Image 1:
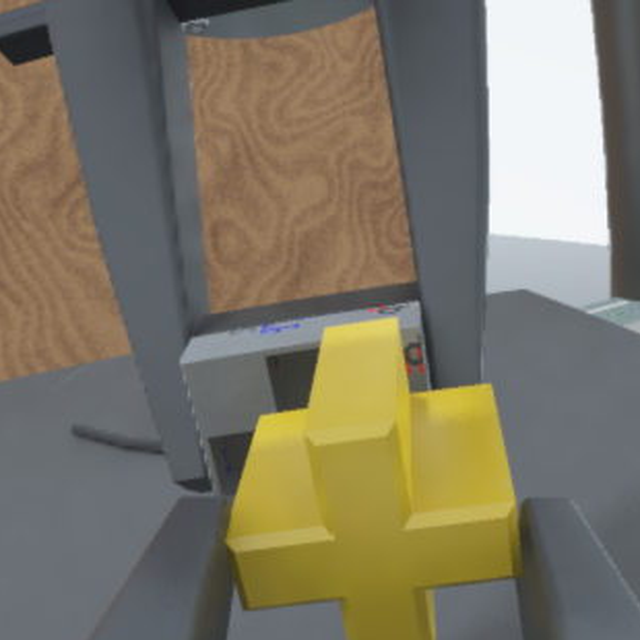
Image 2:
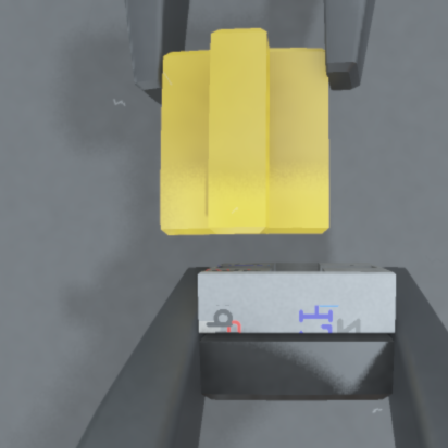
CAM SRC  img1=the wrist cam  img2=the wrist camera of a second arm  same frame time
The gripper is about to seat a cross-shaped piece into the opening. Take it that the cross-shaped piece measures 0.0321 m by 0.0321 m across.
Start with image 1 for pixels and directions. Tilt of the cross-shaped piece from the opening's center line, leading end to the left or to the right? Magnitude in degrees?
0.0°

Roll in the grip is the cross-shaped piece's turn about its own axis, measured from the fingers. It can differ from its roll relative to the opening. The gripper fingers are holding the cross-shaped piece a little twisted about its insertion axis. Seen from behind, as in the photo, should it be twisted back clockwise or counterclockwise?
Clockwise

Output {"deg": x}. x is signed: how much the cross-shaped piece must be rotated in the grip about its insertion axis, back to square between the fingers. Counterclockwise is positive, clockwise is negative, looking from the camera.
{"deg": -9.3}

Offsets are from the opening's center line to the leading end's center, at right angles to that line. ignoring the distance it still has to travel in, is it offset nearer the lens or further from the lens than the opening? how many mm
nearer the lens, 7.9 mm

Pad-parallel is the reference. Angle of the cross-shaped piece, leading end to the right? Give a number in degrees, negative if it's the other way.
1.2
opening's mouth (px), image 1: (320, 452)
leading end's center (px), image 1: (380, 427)
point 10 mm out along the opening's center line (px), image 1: (315, 482)
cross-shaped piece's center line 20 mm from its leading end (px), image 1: (377, 492)
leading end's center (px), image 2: (245, 234)
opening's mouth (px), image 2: (296, 266)
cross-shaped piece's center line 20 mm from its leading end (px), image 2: (246, 134)
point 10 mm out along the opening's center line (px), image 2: (296, 218)
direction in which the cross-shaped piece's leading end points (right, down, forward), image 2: [0.00, 0.99, 0.14]
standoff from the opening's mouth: 6.7 mm
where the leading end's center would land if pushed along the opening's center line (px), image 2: (246, 268)
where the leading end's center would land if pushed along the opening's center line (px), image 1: (381, 409)

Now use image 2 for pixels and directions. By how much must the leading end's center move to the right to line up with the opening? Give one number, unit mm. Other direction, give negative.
10.3

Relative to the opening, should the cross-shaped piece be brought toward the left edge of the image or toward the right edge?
It should be brought toward the right edge.
